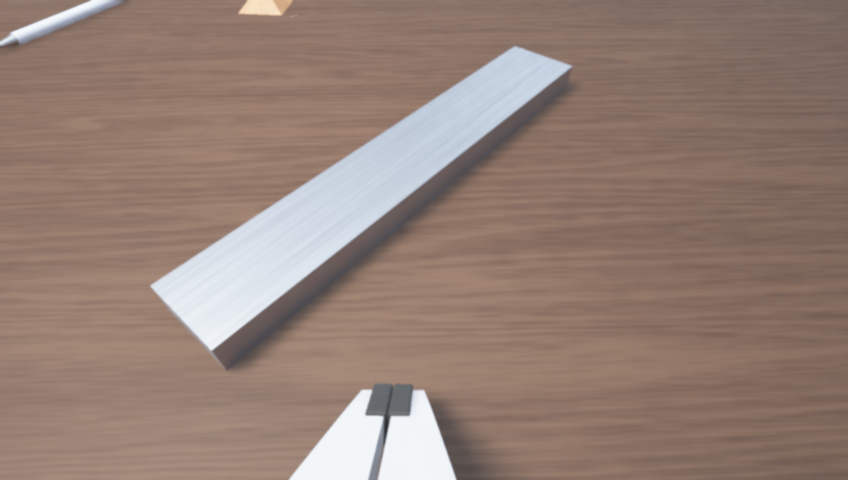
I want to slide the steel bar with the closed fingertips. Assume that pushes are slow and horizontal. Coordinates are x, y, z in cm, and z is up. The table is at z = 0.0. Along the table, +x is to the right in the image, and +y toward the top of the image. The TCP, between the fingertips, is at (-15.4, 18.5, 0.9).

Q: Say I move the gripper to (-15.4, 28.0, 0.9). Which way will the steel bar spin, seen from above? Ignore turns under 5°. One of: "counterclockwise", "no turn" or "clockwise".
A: clockwise
